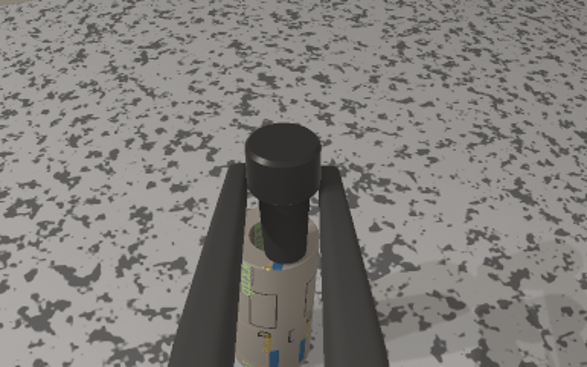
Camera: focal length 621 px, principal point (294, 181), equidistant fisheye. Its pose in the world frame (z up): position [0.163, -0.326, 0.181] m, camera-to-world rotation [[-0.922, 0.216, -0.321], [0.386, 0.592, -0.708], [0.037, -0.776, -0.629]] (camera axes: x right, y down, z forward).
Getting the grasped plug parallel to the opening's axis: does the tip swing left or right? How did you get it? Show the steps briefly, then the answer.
Tip at (285, 249)
30 mm back along its center line: (283, 164)
If it were straight, that would be at (288, 165)
The difference has a component of 5.3 px left
At about 3.95 px/mm, that's 5.3 / 3.95 = 1.3 mm
Its tail end leans asin(1.3 / 30) = 2° that way, so its tip points right
Answer: Left
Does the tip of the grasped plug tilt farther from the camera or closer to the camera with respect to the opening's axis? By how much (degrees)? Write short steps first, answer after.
If it were straight, the grasped plug would be seen about 45° from end-on
It's seen about 45° from end-on
Its tail end leans 45 - 45 = 0°
Answer: 0°
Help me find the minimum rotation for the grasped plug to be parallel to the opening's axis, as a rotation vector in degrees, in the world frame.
[-2, -2, 0]
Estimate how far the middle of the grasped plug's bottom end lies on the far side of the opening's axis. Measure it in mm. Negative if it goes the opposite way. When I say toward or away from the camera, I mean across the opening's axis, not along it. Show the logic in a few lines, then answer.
Tip at (285, 249), opening at (273, 235)
Gap along the axis ≈ 0.4 mm
Pushed straight in, it lands at (285, 250)
Its miss has a component of 14.5 px closer to the camera
Scale that way ≈ 2.43 px/mm
Offset = 14.5 / 2.43 = 6.0 mm
Answer: -6.0
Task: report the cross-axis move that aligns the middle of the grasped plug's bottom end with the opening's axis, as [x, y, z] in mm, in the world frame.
[1.0, -6.9, 0.0]
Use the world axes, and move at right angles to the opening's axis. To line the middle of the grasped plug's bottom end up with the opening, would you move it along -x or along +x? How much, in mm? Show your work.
Move right ≈ -3.6 mm, along [-0.92, 0.39, 0.00]
Move farther from the camera ≈ 6.0 mm, along [-0.39, -0.92, 0.00]
x: -3.6 × -0.92 + 6.0 × -0.39 = 1.0 mm
Answer: +x, 1.0 mm
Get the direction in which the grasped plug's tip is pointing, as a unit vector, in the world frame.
[-0.04, 0.03, -1.00]
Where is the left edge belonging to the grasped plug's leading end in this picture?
(264, 249)
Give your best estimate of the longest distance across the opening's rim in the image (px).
49 px
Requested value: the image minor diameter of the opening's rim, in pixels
33 px
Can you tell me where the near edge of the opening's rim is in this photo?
(272, 252)
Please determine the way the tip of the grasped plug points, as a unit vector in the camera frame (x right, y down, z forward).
[0.01, 0.78, 0.62]
